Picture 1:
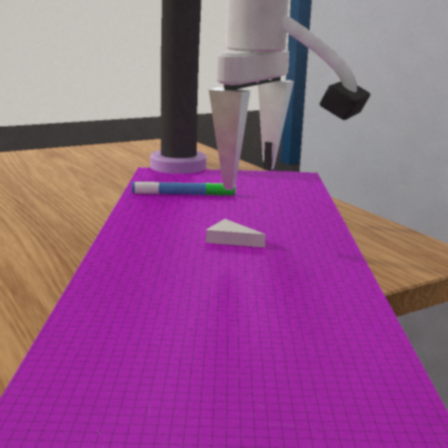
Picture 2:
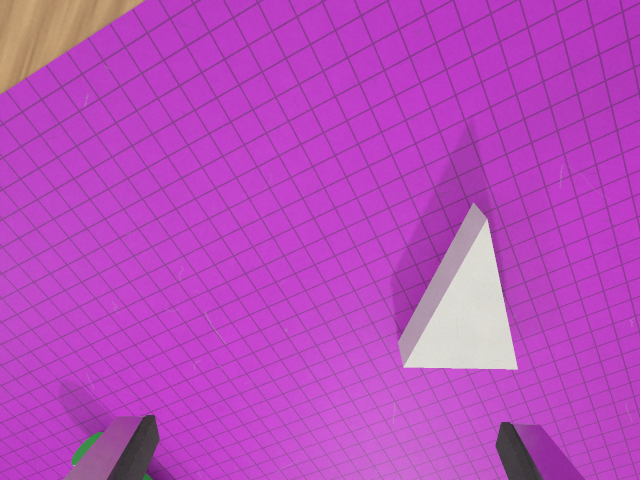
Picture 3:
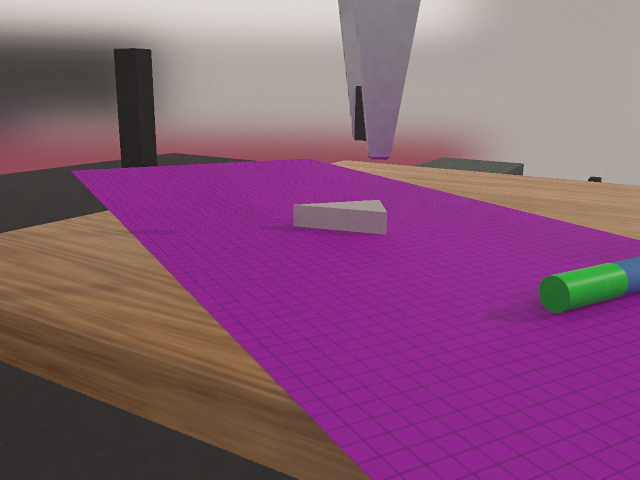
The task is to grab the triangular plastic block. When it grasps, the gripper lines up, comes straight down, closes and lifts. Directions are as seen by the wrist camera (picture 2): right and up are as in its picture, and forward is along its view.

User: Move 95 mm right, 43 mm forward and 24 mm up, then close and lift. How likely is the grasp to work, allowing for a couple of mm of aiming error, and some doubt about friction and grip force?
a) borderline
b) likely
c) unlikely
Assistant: c

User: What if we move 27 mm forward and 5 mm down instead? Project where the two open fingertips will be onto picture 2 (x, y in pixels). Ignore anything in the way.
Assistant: (188, 405) and (463, 410)

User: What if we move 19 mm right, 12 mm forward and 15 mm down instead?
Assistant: (235, 458) and (543, 465)

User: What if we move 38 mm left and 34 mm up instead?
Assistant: (16, 300) and (353, 305)

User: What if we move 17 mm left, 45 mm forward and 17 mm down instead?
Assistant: (157, 420) and (401, 425)
